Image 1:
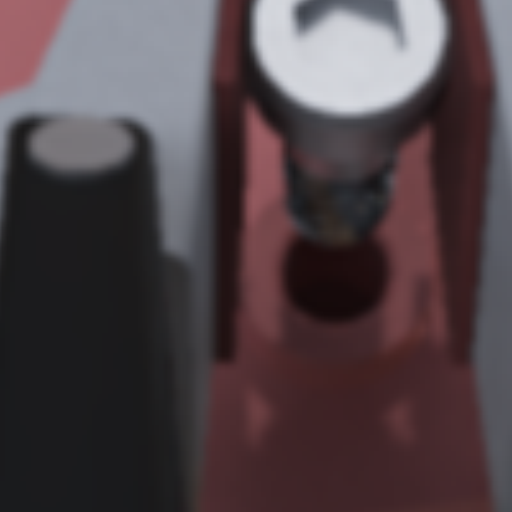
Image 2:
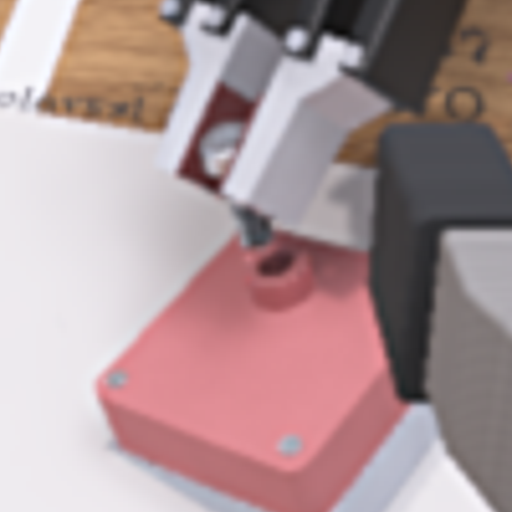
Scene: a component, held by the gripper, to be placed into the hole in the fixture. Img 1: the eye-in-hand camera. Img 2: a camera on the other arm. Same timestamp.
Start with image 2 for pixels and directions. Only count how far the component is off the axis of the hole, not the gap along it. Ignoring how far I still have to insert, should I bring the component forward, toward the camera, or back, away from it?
I should bring it back.
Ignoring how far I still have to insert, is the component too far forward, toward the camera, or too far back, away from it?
It's too far forward.
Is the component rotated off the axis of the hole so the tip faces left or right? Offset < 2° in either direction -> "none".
none
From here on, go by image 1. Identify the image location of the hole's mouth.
[335, 270]
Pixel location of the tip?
[337, 196]
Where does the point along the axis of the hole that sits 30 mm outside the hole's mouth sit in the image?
[348, 124]
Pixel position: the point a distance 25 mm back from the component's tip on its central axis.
[347, 53]
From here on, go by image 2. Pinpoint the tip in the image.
[258, 239]
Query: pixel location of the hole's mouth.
[275, 263]
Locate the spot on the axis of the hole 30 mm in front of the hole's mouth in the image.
[244, 159]
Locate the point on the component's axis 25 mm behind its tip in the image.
[231, 151]
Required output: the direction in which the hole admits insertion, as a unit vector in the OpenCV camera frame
[0.27, 0.80, 0.53]
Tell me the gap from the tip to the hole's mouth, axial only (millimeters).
9.3 mm
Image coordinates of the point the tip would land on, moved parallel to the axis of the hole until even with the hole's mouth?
[267, 270]
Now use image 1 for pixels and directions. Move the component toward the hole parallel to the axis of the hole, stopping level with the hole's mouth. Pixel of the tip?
[334, 236]
